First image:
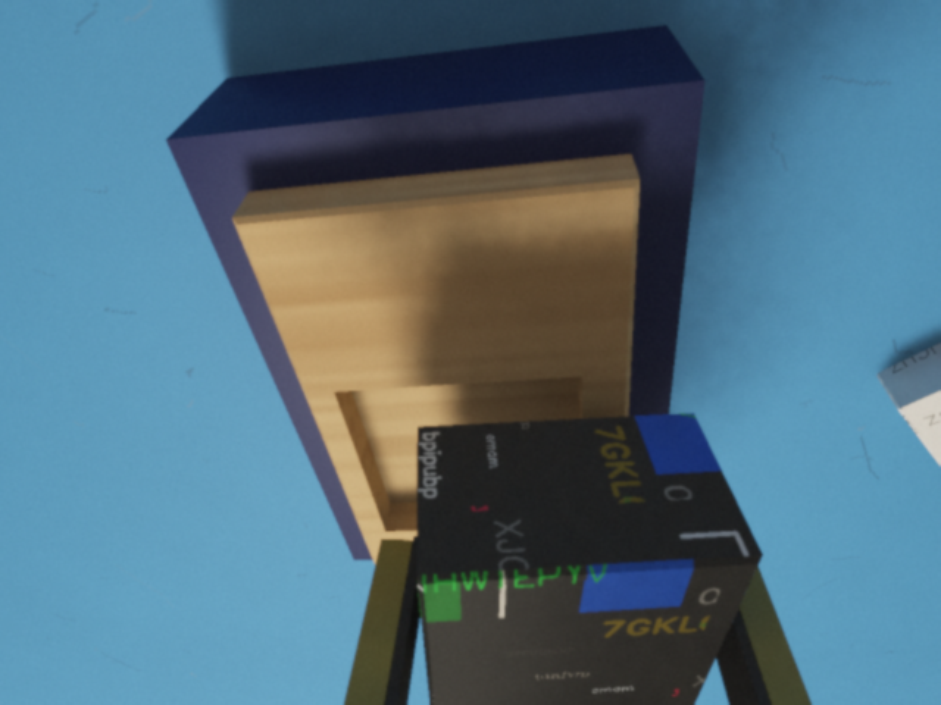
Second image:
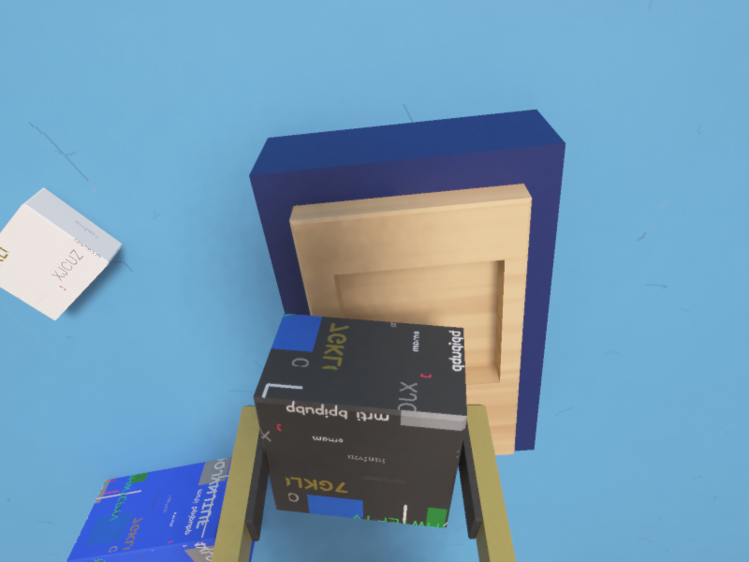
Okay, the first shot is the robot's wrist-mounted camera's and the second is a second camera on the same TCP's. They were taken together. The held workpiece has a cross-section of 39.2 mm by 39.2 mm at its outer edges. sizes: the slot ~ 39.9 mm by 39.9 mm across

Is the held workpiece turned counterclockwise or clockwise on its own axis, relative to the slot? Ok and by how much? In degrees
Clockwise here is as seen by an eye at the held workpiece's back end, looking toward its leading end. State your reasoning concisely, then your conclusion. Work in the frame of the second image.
Across its leading end, its midline runs from [295, 372] to [451, 386]
Matched to the slot, that would run from [296, 378] to [451, 379]
So it's rolled about 7° clockwise
Final answer: 7 degrees clockwise
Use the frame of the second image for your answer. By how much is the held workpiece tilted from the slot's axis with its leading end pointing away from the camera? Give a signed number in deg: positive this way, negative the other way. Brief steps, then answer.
Leading end at [372, 379]
20 mm back along its center line: [361, 450]
If it were straight, that would be at [371, 448]
The difference has a component of 2.8 px farther from the camera
At about 3.06 px/mm, that's 2.8 / 3.06 = 0.9 mm
Its back end leans asin(0.9 / 20) = 3° that way, so its leading end points closer to the camera
Final answer: -3
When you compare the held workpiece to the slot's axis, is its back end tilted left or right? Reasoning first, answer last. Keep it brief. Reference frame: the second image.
Leading end at [372, 379]
20 mm back along its center line: [361, 450]
If it were straight, that would be at [371, 448]
The difference has a component of 10.2 px left
At about 4.75 px/mm, that's 10.2 / 4.75 = 2.1 mm
Its back end leans asin(2.1 / 20) = 6° that way, so its leading end points right
Final answer: left
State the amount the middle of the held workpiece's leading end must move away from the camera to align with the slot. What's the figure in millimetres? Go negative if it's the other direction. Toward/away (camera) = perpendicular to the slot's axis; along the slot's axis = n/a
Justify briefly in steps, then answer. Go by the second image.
The second image: leading end at [372, 379], slot at [423, 332]
The first image: leading end at [547, 505], slot at [470, 464]
Let g be the gap along the axis, d the offset away from the second image's camera, and s the offset to the right in the second image
s ≈ -13.1 mm
In the second image it looks 9.8 mm out along the axis: 0.65 g + 0.76 d + 0.06 s = 9.8
In the first image it looks 5.8 mm out along the axis: 0.78 g - 0.62 d + 0.07 s = 5.8
Solving: g = 11.7 mm, d = 3.9 mm
Final answer: -3.9
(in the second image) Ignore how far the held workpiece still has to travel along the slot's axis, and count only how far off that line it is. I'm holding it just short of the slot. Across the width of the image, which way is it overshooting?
To the left.
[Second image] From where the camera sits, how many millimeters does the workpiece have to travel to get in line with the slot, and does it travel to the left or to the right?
13.1 mm, to the right
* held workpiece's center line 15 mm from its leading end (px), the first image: [563, 590]
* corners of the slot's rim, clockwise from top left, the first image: [333, 391], [581, 376], [584, 524], [385, 531]
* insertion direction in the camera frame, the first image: [0.04, -0.65, 0.76]
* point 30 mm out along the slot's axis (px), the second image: [433, 426]
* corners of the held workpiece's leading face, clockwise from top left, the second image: [288, 314], [459, 327], [444, 434], [301, 421]
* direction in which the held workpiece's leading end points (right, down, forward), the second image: [0.11, -0.61, 0.79]
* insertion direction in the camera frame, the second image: [0.00, -0.57, 0.82]
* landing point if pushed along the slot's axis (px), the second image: [372, 346]
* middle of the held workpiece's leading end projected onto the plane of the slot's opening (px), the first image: [543, 448]
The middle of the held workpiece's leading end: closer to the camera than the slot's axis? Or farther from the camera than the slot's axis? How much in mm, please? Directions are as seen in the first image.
4.4 mm closer
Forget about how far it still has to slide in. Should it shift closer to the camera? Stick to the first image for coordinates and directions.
No
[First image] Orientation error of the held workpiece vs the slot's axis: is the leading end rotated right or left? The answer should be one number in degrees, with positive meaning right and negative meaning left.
-6
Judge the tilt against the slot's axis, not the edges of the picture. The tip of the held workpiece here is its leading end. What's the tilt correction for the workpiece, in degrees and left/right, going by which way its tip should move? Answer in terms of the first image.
6° right
